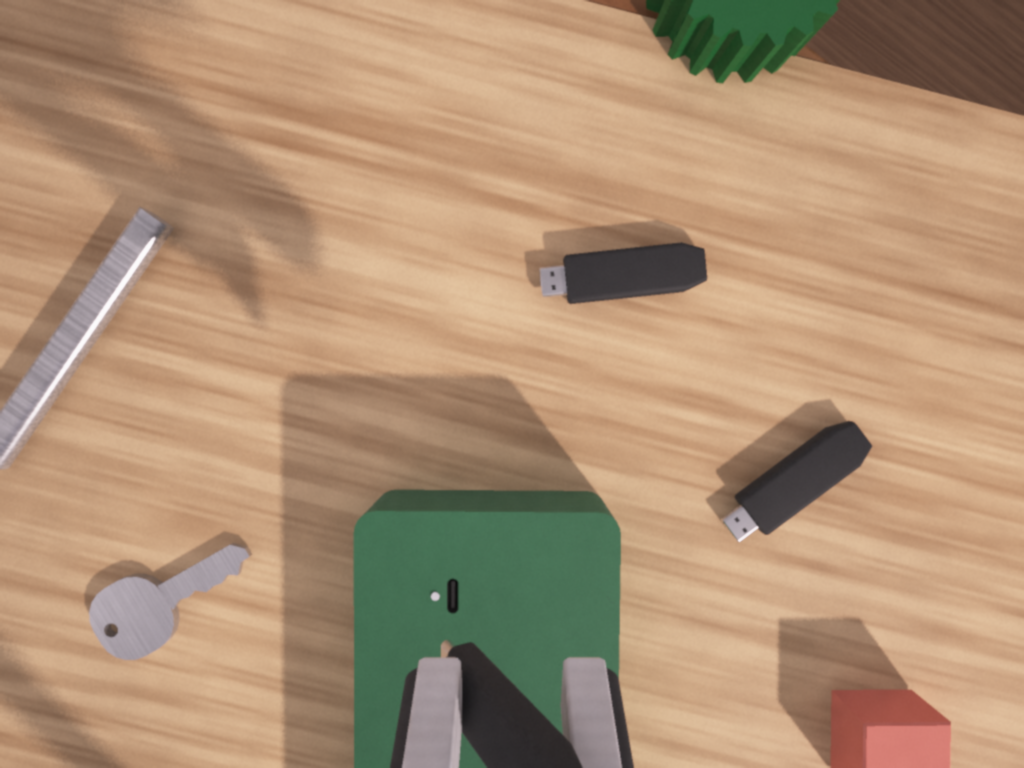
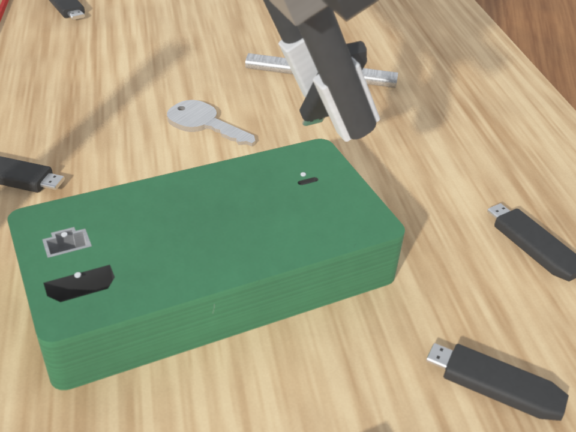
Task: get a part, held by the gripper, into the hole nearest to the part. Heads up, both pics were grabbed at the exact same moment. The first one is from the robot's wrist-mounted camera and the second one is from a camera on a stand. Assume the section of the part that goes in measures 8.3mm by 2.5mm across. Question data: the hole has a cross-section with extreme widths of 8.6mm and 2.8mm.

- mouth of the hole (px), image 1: (452, 596)
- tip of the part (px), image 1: (446, 660)
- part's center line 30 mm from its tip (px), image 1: (522, 752)
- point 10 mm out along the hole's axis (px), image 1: (448, 613)
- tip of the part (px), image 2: (312, 121)
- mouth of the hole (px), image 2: (308, 181)
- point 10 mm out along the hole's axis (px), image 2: (309, 160)
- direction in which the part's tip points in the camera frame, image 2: [-0.23, 0.36, 0.90]
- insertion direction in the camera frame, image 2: [-0.05, 0.75, 0.66]
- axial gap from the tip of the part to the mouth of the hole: 28.5 mm
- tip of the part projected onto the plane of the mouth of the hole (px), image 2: (307, 184)
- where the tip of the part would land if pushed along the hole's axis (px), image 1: (459, 600)

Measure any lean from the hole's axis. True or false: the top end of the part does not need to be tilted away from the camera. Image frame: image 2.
False

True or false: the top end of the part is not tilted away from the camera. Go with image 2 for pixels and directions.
True

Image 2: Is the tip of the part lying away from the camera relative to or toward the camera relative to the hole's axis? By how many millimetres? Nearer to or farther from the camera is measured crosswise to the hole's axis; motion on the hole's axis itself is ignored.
toward, 2.0 mm

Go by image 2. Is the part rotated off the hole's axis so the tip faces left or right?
left

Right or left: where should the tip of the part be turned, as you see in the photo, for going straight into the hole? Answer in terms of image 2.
right
